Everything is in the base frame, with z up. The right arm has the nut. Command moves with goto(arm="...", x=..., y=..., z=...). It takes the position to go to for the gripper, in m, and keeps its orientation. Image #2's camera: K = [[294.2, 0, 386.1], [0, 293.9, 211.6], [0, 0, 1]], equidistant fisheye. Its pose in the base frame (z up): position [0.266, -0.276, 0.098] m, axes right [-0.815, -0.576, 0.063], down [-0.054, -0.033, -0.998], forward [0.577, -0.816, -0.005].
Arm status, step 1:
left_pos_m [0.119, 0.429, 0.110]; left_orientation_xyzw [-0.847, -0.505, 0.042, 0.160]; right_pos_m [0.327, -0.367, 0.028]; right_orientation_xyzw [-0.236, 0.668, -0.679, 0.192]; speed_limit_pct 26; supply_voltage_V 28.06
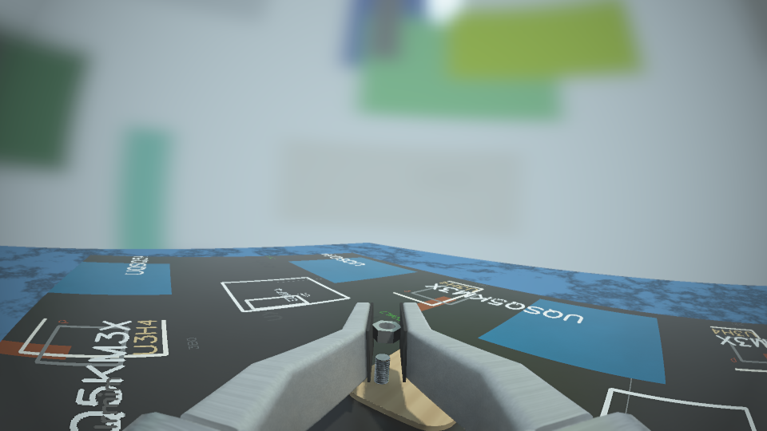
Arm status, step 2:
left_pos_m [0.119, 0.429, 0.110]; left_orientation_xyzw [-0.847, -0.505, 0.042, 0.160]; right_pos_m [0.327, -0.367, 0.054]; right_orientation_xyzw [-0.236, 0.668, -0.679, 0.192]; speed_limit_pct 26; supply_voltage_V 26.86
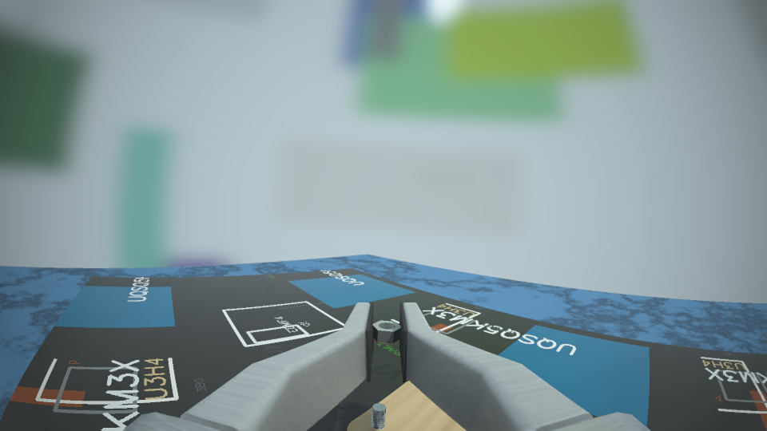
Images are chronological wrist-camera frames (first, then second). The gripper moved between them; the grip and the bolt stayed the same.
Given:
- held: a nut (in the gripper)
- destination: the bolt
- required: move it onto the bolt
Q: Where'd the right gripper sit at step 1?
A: [0.327, -0.367, 0.028]

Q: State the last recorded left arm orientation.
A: [-0.847, -0.505, 0.042, 0.160]
